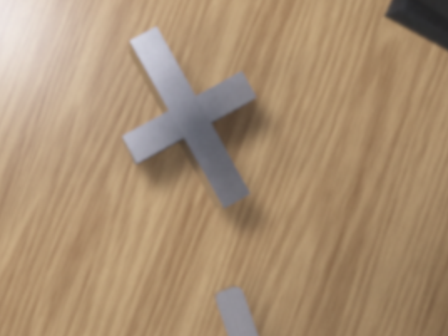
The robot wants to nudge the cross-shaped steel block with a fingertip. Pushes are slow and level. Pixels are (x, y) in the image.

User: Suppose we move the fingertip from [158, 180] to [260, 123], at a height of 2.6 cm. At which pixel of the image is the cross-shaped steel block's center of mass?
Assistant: [186, 120]

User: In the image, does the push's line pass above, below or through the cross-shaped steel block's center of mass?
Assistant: Below it

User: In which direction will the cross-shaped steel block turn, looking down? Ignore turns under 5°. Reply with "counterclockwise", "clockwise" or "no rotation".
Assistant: counterclockwise
